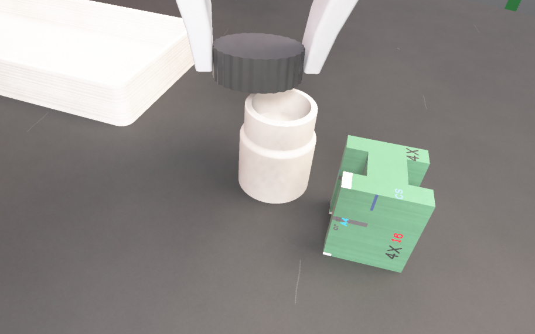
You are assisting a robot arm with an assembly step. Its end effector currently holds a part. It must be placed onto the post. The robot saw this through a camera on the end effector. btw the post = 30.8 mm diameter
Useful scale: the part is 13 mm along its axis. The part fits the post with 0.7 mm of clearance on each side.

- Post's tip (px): (281, 103)
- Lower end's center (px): (257, 76)
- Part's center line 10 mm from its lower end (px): (258, 53)
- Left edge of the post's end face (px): (246, 101)
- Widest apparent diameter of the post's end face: 70 px
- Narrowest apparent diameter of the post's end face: 37 px
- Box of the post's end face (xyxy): [246, 86, 316, 124]
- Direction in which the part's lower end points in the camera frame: [-0.05, 0.84, 0.54]
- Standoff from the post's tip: 7.1 mm
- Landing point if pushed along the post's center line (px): (256, 91)
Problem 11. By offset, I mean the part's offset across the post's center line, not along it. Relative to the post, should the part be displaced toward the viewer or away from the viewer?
Toward the viewer
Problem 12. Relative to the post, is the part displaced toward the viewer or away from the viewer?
Away from the viewer
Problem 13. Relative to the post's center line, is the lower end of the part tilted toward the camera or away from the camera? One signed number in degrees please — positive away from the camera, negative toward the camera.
-8
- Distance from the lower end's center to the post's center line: 14.1 mm
